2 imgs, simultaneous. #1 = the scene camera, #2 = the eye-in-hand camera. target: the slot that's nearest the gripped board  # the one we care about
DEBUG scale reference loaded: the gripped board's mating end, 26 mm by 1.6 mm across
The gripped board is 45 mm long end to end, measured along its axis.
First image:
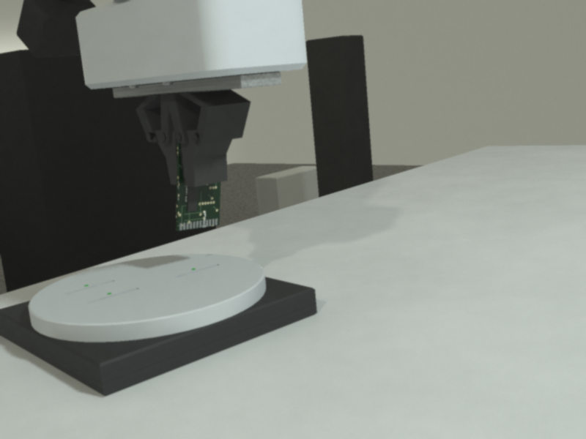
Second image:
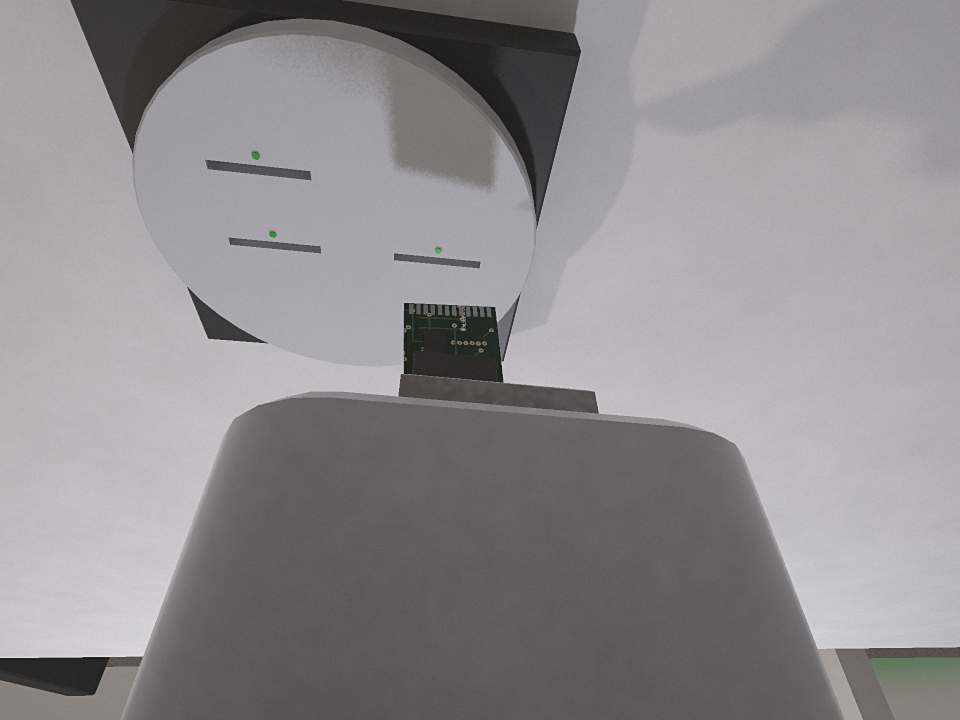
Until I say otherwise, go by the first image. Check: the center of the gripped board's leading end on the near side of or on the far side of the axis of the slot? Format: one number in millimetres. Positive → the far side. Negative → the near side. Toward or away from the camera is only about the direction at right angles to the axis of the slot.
+4.2
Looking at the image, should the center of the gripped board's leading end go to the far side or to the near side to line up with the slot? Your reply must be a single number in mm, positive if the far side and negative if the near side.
-4.2
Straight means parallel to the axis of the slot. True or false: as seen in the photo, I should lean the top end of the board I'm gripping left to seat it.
True
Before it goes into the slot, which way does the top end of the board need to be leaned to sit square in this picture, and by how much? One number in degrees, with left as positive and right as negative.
8°
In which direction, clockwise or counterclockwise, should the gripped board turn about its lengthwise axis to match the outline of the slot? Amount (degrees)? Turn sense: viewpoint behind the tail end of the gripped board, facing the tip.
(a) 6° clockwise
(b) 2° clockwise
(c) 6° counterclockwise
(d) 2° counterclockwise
d
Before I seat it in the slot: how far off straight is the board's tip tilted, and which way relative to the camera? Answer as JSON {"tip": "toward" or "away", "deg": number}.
{"tip": "away", "deg": 4}
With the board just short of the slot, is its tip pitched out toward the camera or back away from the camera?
Back away from the camera
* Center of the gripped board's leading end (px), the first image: (198, 227)
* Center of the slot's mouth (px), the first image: (198, 270)
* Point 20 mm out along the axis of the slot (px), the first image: (193, 233)
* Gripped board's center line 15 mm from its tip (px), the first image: (198, 200)
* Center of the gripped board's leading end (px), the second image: (449, 306)
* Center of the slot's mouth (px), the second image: (437, 261)
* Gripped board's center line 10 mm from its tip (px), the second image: (451, 334)
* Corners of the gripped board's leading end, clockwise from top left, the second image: (404, 302), (495, 306), (494, 309), (403, 305)
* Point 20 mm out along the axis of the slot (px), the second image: (434, 305)
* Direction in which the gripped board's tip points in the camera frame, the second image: [-0.07, -0.84, 0.53]
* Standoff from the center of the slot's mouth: 22.0 mm
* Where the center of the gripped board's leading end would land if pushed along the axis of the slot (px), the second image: (452, 257)
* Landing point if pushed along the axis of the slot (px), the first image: (202, 267)
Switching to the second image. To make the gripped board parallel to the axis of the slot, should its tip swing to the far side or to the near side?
Far side
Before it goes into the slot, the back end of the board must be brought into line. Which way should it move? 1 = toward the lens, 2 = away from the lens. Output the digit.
1
